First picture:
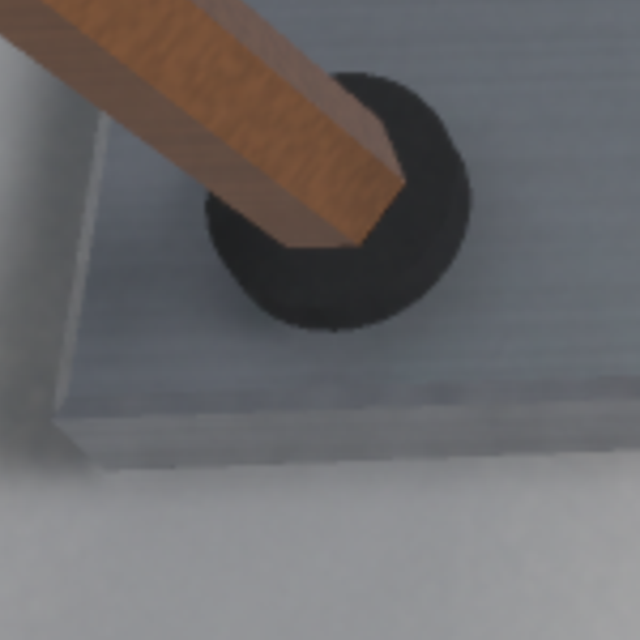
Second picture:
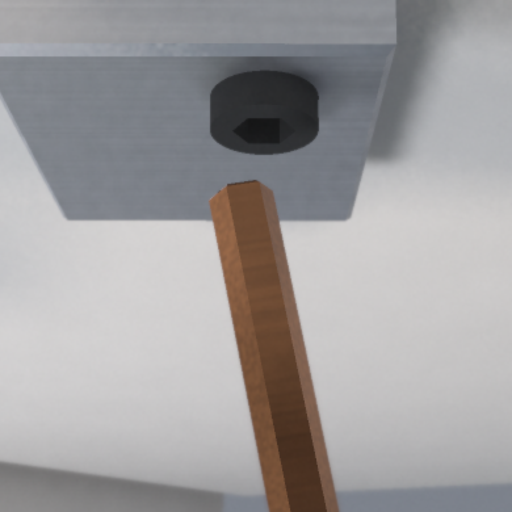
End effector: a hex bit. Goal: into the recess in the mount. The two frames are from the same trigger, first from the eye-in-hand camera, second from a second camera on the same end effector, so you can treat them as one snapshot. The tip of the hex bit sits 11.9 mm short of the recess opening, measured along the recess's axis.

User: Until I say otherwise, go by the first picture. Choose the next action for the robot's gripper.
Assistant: Swing the hex bit's back end 11 degrees to the right, pivoting on its tip. Roll it 4 degrees anticlockwise, as seen from its back end. Move the hex bit 3.8 mm to the left and 4.2 mm toward the top of the picture. Then slide it straight in.
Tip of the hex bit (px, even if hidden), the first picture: (338, 186)
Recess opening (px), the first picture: (331, 187)
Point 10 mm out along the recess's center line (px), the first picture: (297, 134)
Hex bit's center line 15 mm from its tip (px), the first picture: (236, 104)
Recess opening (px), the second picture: (264, 131)
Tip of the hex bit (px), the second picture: (240, 192)
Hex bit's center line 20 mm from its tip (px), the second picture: (266, 321)
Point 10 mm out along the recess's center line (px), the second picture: (264, 192)
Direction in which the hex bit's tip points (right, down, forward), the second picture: [-0.19, -0.96, 0.19]
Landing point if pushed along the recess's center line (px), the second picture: (240, 117)
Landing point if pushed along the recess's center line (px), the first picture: (377, 247)
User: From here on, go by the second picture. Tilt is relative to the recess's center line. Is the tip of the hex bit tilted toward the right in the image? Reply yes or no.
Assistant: no
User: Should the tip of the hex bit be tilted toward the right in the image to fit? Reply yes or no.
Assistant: yes
